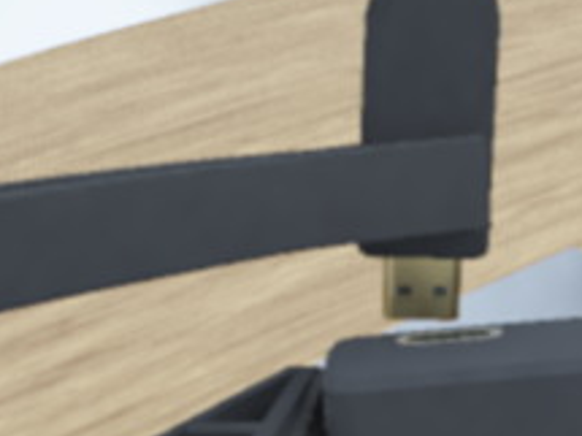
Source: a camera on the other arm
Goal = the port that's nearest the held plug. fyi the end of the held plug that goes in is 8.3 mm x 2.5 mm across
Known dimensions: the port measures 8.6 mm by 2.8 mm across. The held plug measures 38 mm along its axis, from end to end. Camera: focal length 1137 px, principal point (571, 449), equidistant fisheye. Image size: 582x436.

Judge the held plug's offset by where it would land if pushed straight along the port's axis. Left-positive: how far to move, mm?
-2.8 mm
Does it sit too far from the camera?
Yes.
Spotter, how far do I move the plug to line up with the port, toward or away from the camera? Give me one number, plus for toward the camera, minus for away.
+6.9 mm
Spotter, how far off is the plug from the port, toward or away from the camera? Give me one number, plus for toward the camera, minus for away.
-6.9 mm
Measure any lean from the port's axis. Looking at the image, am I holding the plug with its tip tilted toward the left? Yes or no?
Yes
